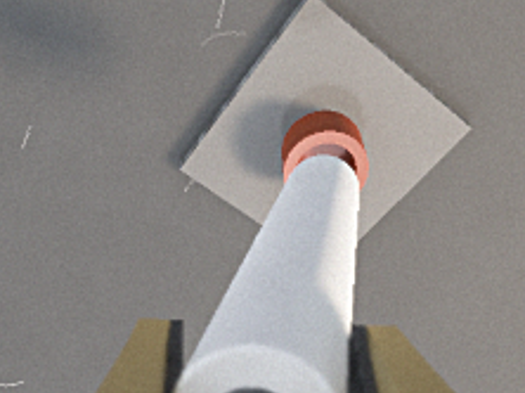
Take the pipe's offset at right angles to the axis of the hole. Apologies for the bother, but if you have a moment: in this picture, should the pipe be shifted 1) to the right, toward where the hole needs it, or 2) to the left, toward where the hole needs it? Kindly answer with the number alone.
1
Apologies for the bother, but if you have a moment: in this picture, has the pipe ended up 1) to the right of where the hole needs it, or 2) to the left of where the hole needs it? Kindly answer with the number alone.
2
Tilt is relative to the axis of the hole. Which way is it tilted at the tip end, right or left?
right
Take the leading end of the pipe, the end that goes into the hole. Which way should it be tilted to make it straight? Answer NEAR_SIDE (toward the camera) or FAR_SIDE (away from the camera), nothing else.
NEAR_SIDE
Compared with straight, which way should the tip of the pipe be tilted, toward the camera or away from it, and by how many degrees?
Toward the camera, 18°
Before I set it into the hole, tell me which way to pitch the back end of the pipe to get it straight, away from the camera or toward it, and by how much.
Away from the camera by 18°
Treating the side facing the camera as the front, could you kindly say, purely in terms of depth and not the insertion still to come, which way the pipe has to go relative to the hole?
Toward the back
